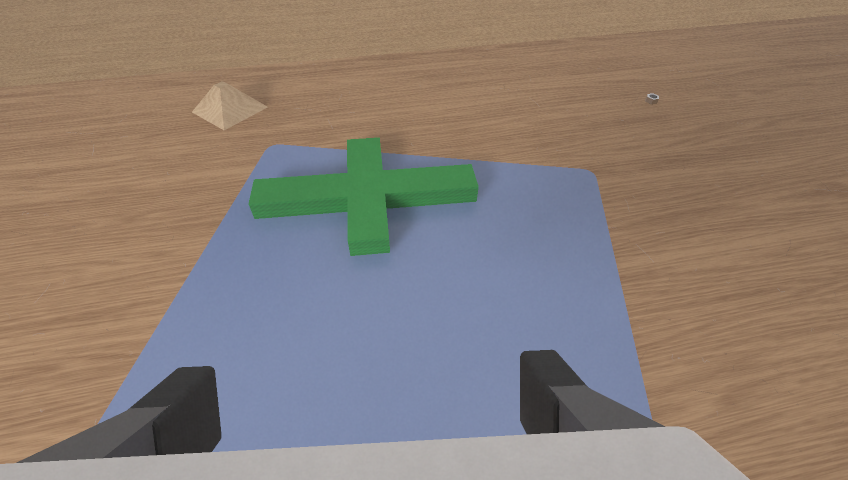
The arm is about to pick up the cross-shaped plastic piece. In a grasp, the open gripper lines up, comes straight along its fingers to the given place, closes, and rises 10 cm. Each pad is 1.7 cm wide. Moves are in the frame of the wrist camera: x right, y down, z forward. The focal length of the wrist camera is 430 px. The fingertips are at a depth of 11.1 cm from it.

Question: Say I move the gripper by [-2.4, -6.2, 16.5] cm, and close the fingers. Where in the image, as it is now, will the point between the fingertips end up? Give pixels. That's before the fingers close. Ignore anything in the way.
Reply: [366, 205]

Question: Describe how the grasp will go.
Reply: It's held firmly, and lifts cleanly.

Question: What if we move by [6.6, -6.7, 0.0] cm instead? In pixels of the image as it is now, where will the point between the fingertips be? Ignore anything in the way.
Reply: [627, 134]

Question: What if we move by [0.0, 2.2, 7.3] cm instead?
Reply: [392, 384]

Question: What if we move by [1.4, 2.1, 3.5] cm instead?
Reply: [426, 421]
